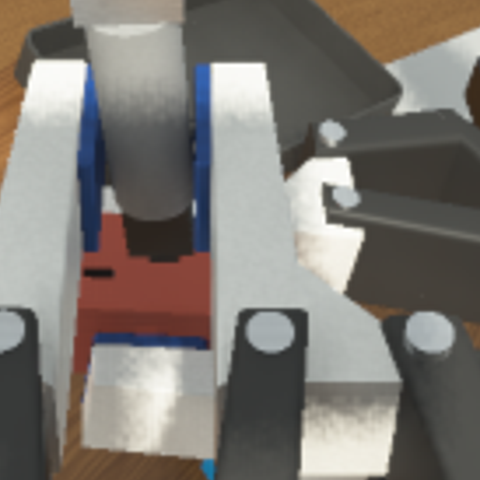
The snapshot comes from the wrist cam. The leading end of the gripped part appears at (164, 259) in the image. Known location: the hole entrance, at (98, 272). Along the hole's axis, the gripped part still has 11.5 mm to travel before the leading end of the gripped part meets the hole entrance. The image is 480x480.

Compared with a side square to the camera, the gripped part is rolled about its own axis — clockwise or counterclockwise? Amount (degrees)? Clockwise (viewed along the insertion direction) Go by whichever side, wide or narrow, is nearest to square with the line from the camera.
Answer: Hard to tell from this view: probably between 36° clockwise and 1° clockwise. I'd look again from closer, or from another side.
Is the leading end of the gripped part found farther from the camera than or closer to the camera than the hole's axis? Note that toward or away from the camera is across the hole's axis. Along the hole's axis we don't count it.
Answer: closer
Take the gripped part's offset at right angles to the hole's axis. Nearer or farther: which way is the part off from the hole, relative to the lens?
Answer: Nearer
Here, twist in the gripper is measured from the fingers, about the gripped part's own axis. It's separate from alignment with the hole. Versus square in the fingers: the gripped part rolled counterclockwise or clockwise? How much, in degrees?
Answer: Can't tell exactly from this view: probably between 21° clockwise and 14° counterclockwise. A closer look or another angle would help.
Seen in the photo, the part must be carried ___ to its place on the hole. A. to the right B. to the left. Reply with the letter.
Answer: B
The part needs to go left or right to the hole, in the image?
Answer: Left
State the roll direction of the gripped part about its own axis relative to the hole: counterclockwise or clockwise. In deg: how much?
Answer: Hard to tell from this view: probably between 10° clockwise and 25° counterclockwise. A closer look or another angle would help.
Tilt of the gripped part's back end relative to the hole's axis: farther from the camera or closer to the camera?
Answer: closer
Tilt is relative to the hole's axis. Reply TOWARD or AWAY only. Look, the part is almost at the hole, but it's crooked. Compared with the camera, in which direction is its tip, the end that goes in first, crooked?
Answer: AWAY
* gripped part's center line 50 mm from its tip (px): (130, 6)
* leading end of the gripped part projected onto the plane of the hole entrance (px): (159, 312)
